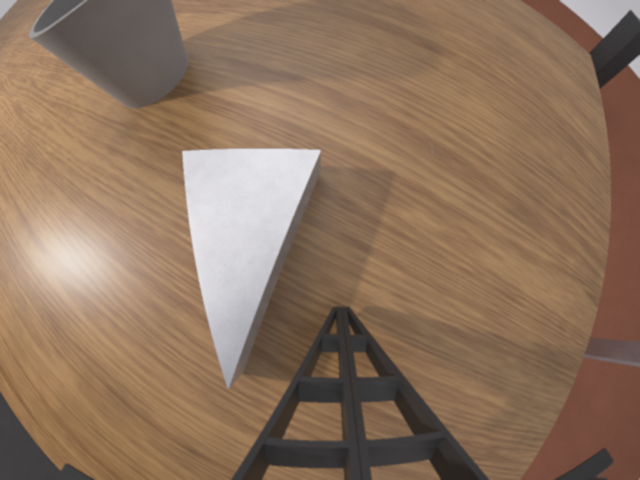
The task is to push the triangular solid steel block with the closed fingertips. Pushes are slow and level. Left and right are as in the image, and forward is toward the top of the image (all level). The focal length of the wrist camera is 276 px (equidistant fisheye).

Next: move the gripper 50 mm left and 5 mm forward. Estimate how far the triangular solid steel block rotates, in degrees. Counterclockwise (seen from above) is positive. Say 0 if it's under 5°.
-25

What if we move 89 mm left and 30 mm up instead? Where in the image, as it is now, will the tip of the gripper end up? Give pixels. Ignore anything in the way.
[112, 304]
